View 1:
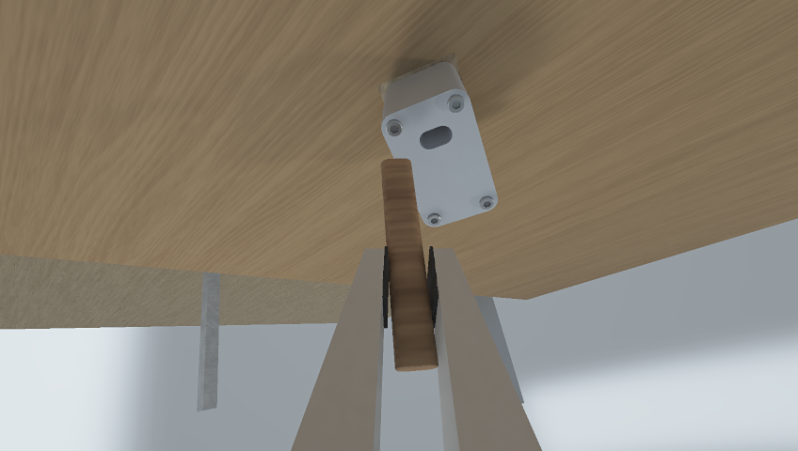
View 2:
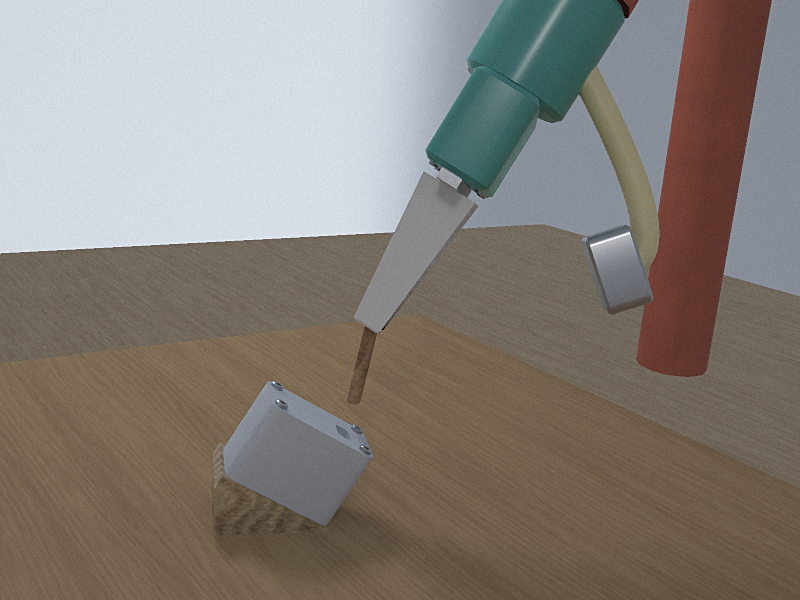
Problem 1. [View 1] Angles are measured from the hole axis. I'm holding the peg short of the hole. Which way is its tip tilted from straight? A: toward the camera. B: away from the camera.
A

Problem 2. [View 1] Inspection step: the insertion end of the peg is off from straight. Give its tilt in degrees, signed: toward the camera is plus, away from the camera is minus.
20°

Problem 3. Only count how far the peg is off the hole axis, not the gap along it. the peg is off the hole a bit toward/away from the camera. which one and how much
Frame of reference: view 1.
away, 3.6 mm

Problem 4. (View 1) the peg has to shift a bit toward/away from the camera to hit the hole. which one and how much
toward, 3.6 mm

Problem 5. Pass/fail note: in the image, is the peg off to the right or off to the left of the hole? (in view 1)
Off to the left

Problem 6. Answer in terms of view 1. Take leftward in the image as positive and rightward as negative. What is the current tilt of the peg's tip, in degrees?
3°

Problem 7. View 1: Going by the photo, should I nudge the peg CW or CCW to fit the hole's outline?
Nudge it 22° CCW.

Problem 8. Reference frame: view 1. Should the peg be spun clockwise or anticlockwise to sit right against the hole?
anticlockwise
